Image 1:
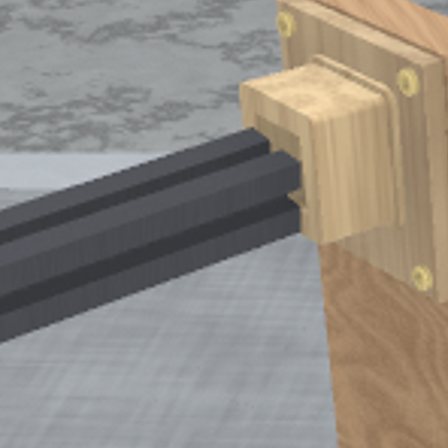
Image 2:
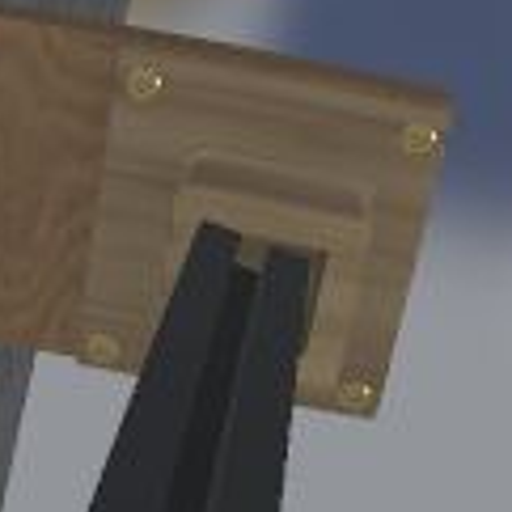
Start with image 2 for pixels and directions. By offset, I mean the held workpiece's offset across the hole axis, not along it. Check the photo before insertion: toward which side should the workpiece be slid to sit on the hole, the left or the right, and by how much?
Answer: The right, 4.1 mm
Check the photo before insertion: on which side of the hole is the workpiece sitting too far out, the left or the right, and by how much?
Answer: The left, 4.1 mm
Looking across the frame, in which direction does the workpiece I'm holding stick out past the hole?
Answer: To the left.
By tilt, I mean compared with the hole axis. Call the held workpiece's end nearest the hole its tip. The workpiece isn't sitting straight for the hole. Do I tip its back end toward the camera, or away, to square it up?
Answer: Toward
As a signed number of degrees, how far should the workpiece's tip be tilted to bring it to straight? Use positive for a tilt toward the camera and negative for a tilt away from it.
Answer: -2.7°
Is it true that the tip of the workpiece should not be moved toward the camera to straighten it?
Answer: Yes
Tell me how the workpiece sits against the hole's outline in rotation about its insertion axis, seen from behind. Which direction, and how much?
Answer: Clockwise, 10.0 degrees
